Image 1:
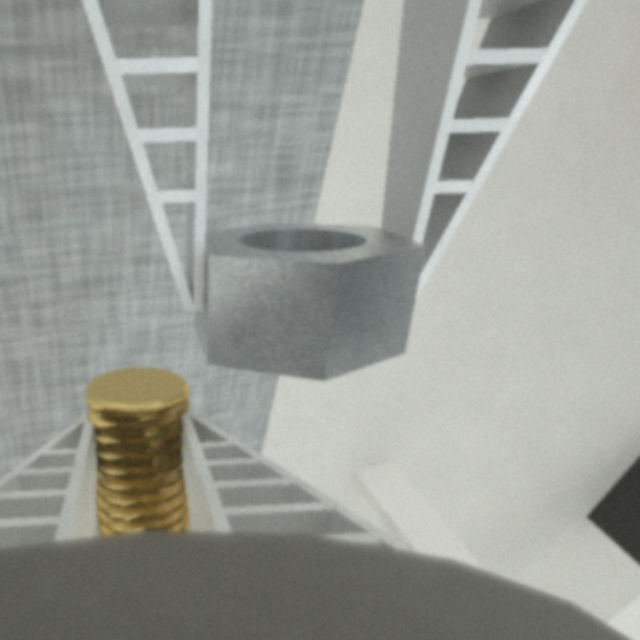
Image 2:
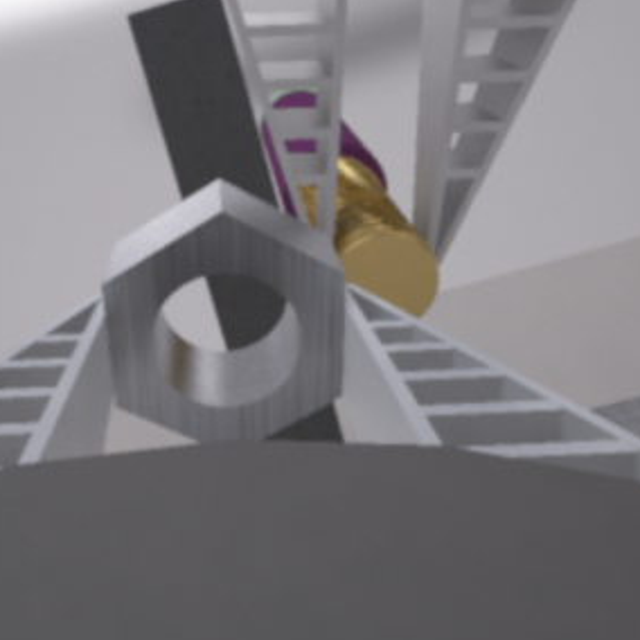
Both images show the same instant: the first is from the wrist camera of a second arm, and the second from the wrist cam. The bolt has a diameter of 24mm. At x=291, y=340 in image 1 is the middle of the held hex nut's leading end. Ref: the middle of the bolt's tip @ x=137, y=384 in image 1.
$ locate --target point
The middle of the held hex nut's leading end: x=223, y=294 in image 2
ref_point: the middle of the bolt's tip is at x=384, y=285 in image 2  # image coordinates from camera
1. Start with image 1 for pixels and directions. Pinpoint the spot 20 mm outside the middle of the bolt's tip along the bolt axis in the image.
x=132, y=294
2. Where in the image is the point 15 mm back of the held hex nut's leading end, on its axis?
x=297, y=267
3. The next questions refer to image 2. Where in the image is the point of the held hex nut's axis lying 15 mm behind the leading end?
x=225, y=328
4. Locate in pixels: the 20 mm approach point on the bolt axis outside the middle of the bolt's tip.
x=408, y=330
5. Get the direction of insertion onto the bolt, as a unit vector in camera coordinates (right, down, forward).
[-0.03, -0.42, 0.91]
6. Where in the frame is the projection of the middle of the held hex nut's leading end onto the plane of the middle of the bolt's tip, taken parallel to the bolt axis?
x=223, y=273
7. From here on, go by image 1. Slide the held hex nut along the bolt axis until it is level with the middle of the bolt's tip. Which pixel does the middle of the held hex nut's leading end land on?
x=287, y=384
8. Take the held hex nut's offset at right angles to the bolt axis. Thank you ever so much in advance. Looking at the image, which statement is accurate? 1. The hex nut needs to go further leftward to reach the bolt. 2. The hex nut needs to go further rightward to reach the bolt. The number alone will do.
1
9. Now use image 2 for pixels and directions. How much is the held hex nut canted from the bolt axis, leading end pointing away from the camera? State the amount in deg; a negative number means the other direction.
+1
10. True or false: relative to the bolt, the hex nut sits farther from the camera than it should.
False
